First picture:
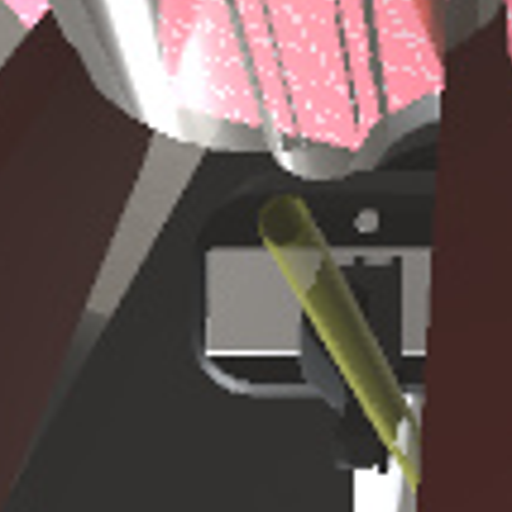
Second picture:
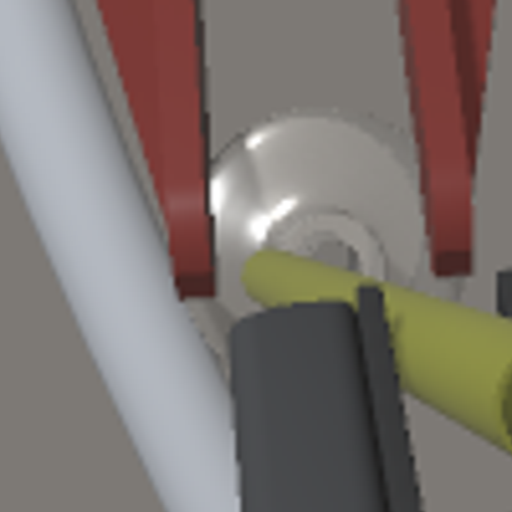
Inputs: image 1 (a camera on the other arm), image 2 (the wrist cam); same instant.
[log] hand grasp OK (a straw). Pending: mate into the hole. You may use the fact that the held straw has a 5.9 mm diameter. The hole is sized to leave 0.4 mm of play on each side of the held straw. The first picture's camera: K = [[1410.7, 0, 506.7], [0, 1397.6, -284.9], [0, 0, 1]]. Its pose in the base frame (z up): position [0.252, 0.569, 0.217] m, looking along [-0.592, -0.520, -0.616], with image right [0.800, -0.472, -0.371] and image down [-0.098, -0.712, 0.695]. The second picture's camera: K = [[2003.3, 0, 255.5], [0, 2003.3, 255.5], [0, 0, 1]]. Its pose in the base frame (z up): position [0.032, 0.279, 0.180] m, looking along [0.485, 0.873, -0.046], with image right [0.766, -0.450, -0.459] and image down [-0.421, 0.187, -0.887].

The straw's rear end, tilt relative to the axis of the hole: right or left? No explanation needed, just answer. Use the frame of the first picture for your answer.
Right
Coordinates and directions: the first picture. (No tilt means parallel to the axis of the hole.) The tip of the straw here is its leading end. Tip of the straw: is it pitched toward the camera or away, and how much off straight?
Away, 2°
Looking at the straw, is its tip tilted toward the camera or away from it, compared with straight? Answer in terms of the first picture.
away
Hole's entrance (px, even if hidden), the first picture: (327, 121)
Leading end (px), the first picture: (283, 220)
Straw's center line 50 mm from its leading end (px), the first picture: (361, 361)
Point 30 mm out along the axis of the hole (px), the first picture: (352, 233)
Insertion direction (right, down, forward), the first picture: [0.00, -0.66, -0.75]
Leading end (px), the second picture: (270, 277)
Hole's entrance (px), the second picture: (332, 269)
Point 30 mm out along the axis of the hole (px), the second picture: (343, 288)
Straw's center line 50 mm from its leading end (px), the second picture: (338, 307)
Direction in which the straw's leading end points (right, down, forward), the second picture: [-0.10, -0.04, 0.99]
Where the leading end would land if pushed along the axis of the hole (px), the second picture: (269, 264)
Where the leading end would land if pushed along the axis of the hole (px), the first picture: (256, 134)
